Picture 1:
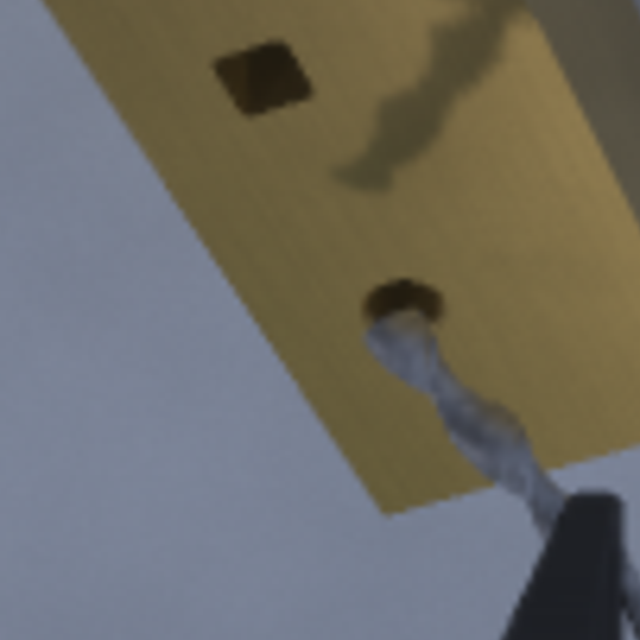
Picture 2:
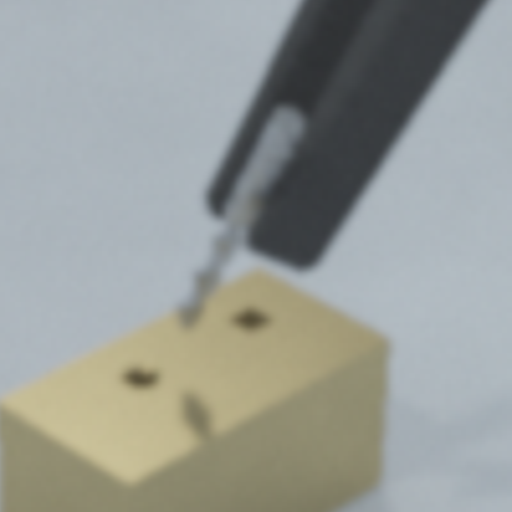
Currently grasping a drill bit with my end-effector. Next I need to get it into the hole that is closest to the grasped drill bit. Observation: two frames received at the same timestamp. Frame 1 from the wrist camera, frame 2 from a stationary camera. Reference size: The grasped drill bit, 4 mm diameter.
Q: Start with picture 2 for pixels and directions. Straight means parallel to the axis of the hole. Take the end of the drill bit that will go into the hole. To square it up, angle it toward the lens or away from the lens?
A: Toward the lens
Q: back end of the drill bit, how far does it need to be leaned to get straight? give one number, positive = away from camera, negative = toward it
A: +30.9°
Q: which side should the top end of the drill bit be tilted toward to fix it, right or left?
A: left
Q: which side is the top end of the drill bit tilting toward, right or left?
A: right
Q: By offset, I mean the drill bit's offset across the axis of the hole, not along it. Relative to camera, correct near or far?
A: Near
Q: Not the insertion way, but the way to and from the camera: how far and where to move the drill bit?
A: 3 mm closer to the camera
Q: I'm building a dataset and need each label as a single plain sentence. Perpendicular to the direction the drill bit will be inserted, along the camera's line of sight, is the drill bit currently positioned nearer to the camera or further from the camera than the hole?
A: It is positioned further from the camera.
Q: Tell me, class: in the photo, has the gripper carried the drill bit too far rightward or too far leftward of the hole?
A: It has carried it too far rightward.
